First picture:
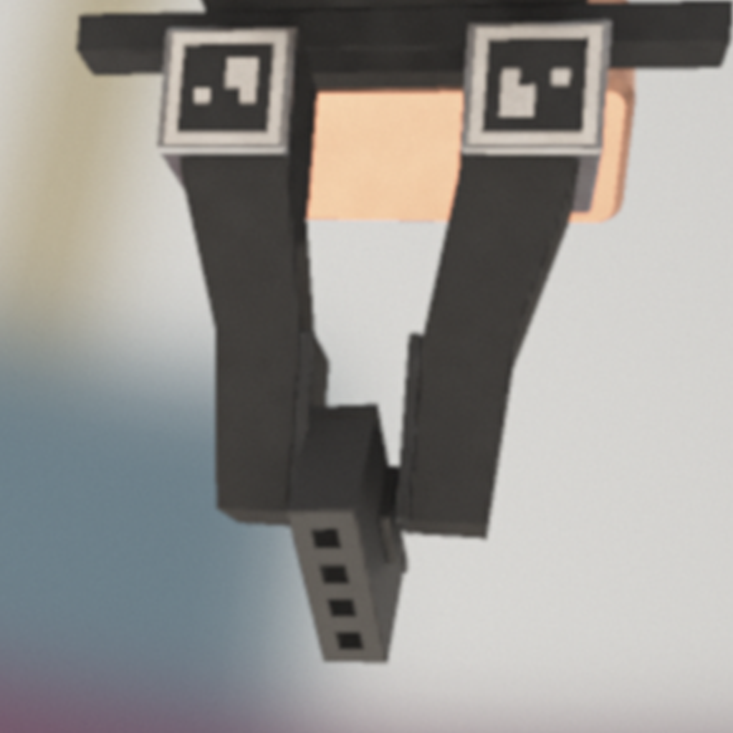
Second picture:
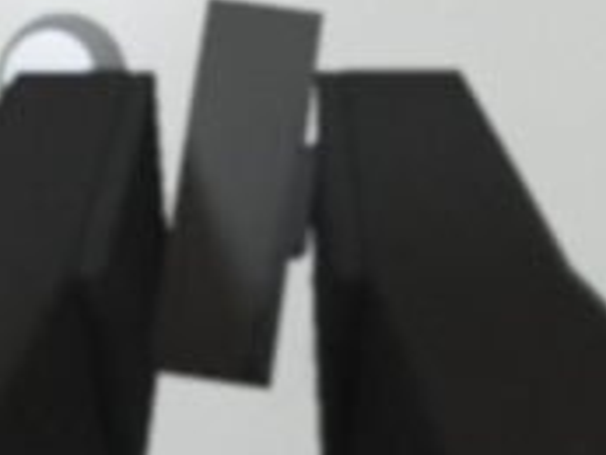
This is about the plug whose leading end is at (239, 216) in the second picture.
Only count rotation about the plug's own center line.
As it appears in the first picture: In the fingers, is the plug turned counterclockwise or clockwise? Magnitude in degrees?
counterclockwise, 8°

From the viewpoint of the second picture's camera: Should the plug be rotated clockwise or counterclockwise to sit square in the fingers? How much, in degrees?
counterclockwise, 8°

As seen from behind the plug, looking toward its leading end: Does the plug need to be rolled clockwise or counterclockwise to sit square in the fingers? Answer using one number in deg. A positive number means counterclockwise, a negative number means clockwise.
8

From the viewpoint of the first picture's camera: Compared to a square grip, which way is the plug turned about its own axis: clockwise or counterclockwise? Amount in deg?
counterclockwise, 8°
